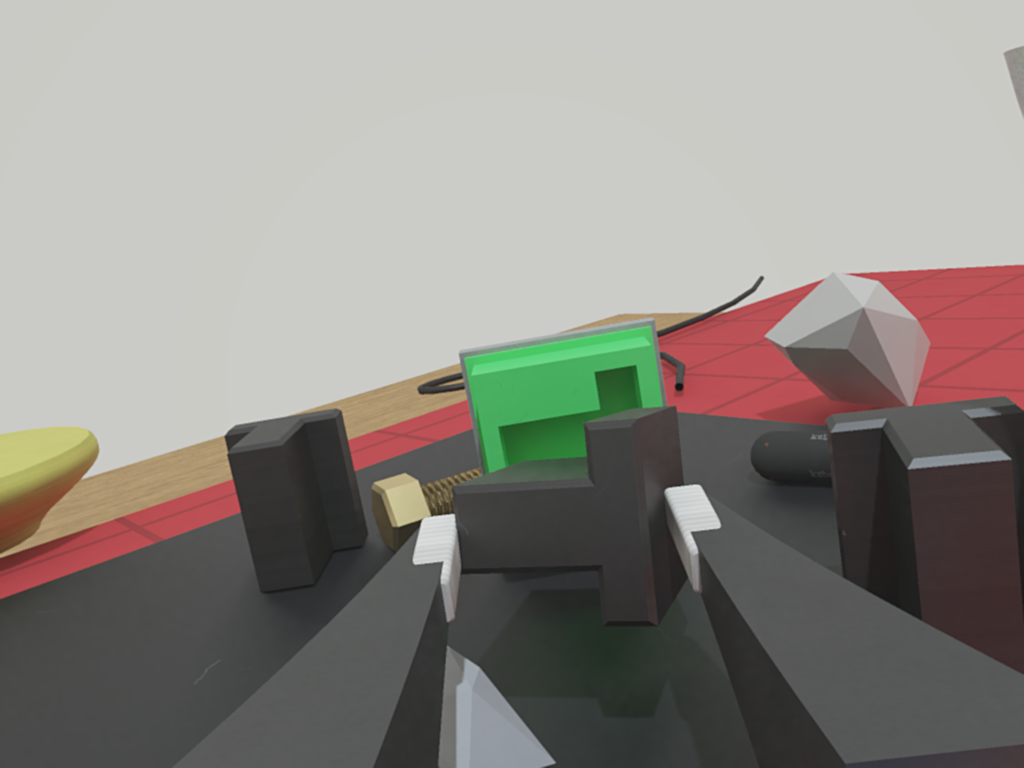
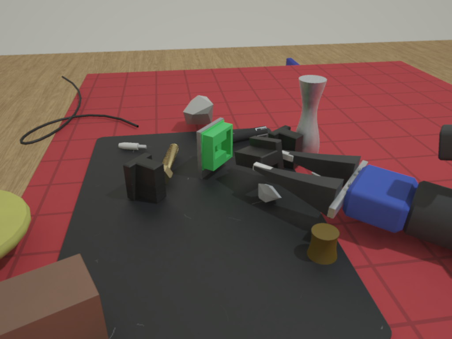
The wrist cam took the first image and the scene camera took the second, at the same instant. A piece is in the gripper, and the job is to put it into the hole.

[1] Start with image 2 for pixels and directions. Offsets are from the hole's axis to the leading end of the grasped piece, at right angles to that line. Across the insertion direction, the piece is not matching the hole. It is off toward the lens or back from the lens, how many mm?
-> Back from the lens, 5.0 mm.

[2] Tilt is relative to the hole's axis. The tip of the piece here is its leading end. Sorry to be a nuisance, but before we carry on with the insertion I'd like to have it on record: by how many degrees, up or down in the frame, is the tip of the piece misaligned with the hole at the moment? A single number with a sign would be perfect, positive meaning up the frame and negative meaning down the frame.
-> -2°

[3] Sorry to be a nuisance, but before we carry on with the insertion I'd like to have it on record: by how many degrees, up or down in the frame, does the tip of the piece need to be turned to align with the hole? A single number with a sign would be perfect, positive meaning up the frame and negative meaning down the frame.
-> +2°

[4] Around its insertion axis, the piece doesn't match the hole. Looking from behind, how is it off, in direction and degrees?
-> Clockwise by 2°

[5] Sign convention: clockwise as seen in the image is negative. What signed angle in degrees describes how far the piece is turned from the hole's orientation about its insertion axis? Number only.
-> -2

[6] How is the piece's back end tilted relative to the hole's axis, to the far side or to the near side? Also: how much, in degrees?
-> 20 degrees to the near side
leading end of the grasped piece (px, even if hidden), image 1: [604, 491]
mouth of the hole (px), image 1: [575, 447]
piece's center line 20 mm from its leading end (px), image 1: [579, 506]
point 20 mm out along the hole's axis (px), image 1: [580, 472]
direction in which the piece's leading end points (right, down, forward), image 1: [0.32, -0.03, 0.95]
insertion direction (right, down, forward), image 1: [0.01, -0.20, 0.98]
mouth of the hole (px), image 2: [223, 147]
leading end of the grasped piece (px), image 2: [245, 153]
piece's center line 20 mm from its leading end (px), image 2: [258, 156]
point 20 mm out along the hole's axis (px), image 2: [238, 151]
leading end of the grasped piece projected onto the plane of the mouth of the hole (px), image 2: [225, 148]
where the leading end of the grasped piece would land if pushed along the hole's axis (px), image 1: [595, 455]

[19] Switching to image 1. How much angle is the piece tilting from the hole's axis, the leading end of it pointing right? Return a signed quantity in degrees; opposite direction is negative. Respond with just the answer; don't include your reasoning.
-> 15

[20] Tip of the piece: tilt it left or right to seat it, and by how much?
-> Left by 15°
